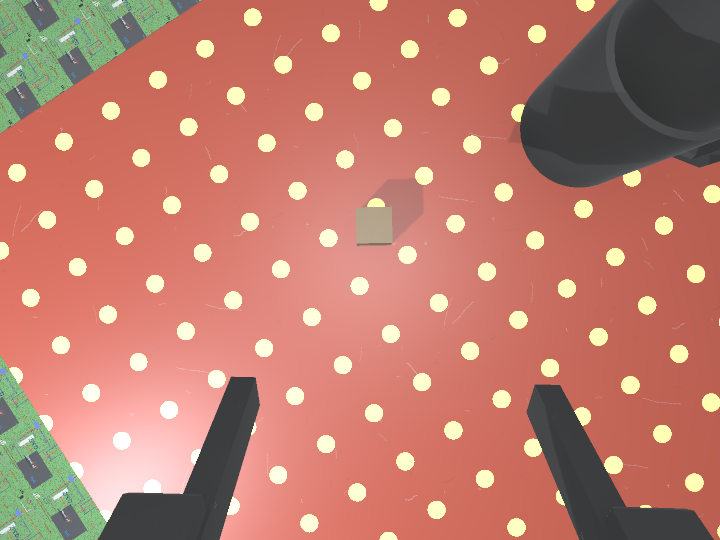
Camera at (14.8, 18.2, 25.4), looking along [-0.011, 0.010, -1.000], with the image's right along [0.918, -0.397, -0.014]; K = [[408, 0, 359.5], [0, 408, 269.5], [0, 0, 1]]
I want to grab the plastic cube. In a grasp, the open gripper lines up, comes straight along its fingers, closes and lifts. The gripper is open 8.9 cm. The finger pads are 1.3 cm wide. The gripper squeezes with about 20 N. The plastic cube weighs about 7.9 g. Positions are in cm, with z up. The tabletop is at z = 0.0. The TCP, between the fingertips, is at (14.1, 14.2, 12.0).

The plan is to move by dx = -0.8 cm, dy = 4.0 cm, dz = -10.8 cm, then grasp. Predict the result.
The fingers miss it, and close on air.
